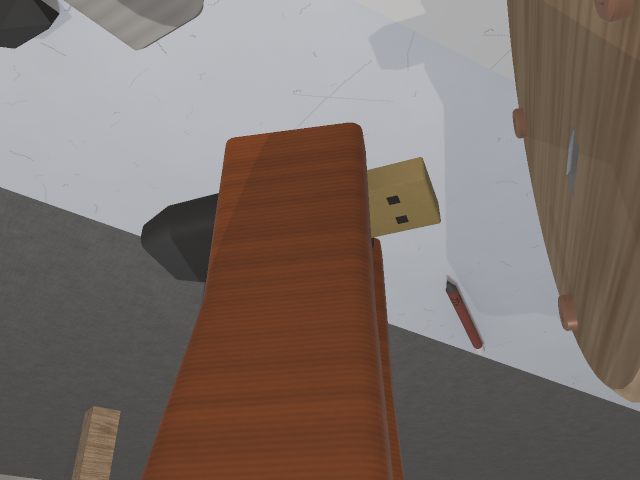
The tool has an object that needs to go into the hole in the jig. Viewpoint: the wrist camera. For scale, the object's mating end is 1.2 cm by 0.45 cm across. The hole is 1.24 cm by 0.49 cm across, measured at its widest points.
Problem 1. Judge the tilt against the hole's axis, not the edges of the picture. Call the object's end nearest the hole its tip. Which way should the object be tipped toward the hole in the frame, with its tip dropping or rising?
dropping
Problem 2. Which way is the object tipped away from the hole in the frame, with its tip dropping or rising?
rising
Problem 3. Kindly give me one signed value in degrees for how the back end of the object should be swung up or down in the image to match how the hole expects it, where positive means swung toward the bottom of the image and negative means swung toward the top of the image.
-4°
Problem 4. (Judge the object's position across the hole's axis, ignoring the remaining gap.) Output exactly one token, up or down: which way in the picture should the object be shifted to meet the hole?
up
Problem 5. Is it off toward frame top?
No
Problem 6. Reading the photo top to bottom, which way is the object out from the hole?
Toward the bottom
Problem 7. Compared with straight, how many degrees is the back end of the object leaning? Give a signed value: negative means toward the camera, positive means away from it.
+4°
